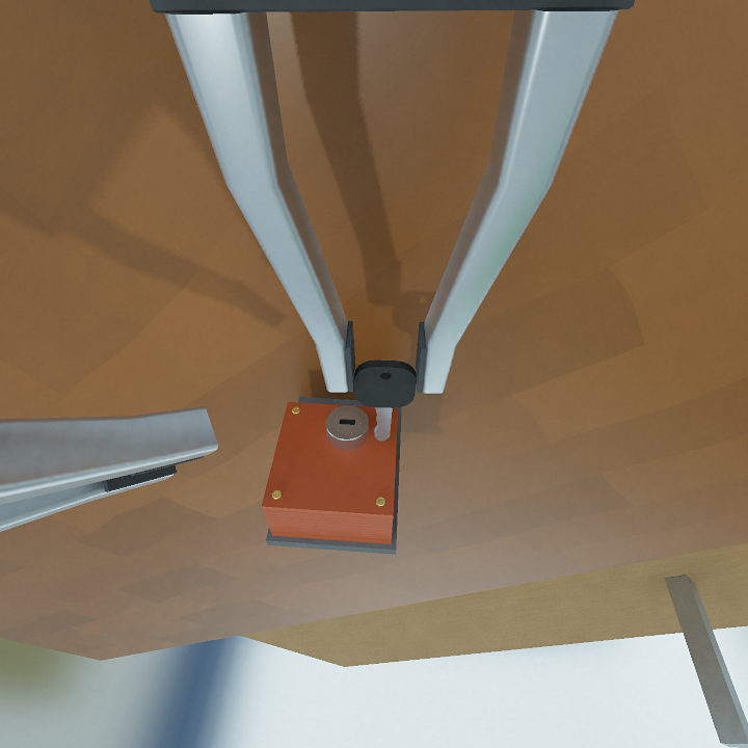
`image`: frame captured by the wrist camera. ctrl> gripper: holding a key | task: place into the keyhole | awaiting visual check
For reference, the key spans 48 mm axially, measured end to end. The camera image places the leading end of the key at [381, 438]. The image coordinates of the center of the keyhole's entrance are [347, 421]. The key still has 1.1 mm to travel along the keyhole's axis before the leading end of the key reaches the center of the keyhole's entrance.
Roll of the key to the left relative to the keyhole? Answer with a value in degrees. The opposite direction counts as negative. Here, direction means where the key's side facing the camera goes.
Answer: -3

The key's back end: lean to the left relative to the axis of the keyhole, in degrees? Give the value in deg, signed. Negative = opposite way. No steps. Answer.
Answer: -1

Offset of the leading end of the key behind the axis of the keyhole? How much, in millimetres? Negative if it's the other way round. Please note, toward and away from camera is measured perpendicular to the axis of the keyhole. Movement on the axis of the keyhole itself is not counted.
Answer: -10.4
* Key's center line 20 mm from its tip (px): [383, 410]
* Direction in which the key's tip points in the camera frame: [-0.03, 0.68, 0.73]
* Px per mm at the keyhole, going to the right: 2.2
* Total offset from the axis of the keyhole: 18.5 mm
